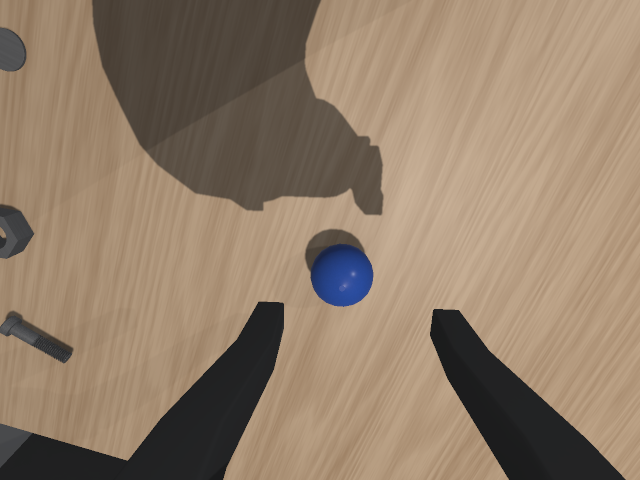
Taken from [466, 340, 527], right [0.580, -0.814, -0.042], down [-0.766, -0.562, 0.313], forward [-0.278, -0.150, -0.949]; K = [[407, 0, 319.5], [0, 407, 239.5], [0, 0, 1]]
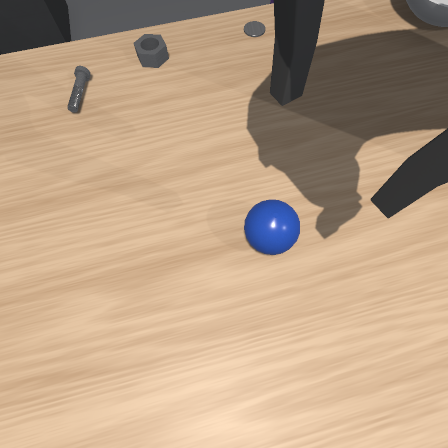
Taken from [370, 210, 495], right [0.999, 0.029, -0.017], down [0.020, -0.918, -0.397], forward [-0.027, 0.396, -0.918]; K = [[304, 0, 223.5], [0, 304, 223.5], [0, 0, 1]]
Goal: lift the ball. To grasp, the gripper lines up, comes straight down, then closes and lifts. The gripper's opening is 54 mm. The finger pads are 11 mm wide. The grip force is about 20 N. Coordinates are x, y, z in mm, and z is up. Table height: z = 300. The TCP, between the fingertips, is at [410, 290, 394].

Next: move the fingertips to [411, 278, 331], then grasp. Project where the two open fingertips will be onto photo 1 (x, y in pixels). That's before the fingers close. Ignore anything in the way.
[318, 267] and [423, 271]

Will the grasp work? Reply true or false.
false

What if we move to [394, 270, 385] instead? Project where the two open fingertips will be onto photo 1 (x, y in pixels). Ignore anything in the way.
[305, 358] and [438, 364]

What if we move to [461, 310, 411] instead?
[315, 183] and [505, 189]

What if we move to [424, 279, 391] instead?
[329, 301] and [476, 308]

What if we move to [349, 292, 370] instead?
[213, 382] and [329, 388]

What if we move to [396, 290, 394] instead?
[263, 343] and [406, 349]

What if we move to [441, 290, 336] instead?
[333, 212] and [446, 216]

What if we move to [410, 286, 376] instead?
[298, 300] and [430, 306]

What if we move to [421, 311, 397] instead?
[248, 266] and [405, 272]
